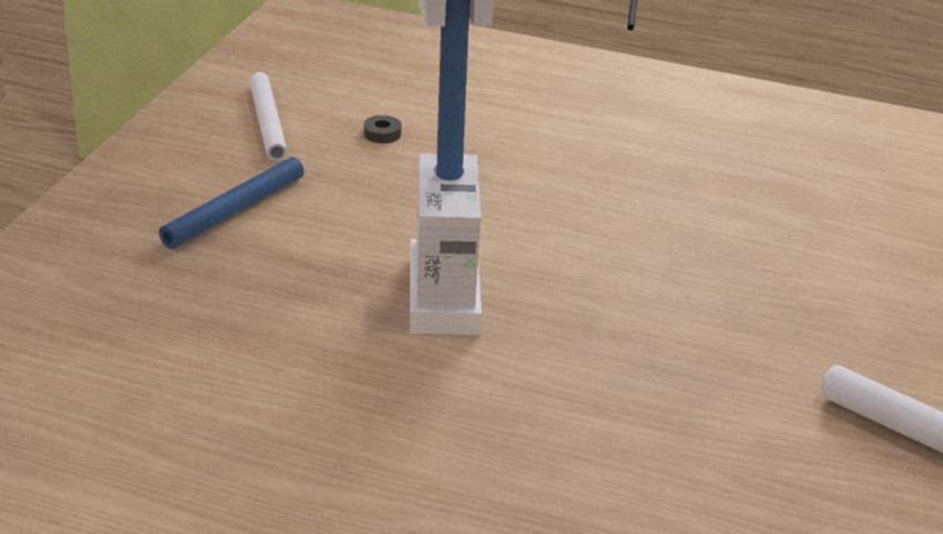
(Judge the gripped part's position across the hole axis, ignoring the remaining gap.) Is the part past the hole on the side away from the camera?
No
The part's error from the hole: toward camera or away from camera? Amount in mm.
Toward camera, 3.9 mm.
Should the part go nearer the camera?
No
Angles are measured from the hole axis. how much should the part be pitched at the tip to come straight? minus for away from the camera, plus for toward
-2.2°
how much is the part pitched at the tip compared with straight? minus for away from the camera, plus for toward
+2.2°
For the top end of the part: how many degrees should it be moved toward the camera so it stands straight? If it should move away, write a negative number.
+2.2°
